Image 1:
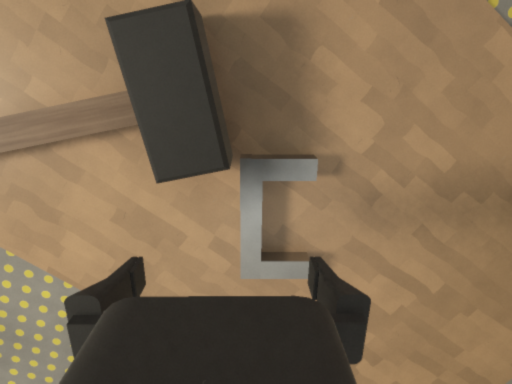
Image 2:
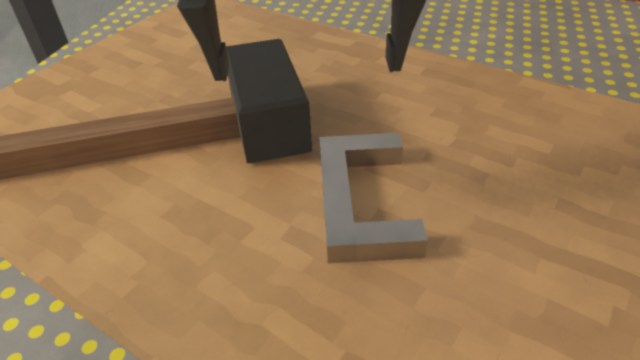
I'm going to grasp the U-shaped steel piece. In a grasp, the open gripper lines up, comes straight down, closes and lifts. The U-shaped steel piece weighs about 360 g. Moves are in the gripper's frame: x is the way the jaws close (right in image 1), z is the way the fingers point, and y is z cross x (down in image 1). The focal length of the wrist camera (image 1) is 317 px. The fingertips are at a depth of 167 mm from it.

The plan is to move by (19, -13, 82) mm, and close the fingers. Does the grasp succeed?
Yes.

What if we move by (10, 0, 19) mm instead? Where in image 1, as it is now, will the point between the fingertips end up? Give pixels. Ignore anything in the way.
(246, 251)
